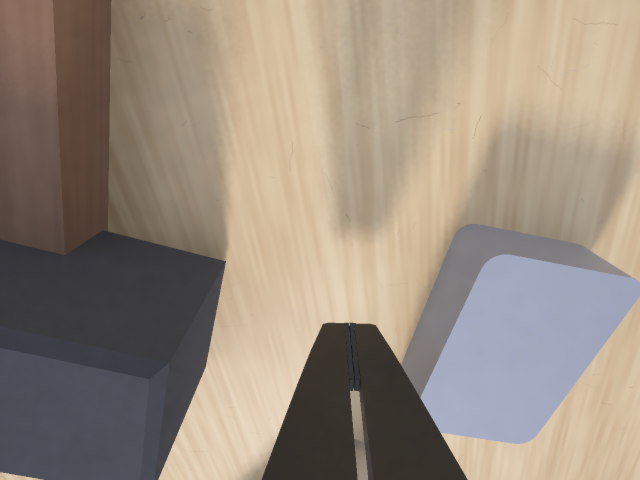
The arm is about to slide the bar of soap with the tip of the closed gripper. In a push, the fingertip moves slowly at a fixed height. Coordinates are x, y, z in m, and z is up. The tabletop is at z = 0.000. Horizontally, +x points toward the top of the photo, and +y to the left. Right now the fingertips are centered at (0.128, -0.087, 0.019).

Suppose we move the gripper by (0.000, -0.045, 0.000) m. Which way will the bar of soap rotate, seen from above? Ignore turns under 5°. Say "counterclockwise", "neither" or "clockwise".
clockwise
